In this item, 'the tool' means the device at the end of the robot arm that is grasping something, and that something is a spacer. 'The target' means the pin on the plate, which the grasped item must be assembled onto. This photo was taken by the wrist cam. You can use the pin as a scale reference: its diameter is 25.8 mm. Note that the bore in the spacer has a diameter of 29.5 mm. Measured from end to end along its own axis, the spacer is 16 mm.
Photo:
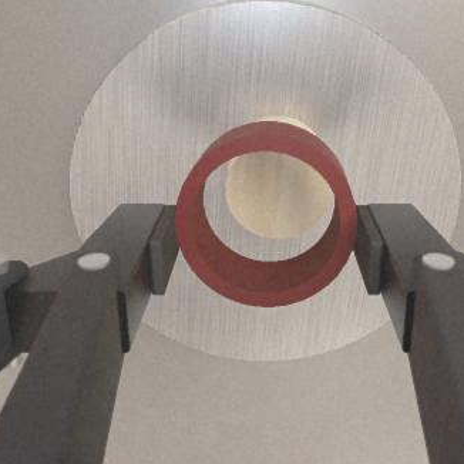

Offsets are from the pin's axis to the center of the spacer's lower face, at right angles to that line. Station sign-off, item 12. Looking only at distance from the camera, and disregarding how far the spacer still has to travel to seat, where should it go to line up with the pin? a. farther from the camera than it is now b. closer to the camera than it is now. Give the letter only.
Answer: a

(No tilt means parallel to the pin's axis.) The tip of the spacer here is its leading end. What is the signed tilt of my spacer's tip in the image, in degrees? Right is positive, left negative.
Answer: 2°

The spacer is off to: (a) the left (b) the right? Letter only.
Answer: a

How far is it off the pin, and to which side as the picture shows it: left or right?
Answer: 2.4 mm to the left

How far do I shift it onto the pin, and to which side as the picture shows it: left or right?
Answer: 2.4 mm to the right

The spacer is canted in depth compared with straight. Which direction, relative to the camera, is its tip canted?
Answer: Away from the camera

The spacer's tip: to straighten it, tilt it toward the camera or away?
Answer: Toward, by 7°.

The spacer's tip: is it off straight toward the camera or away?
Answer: Away, by 7°.
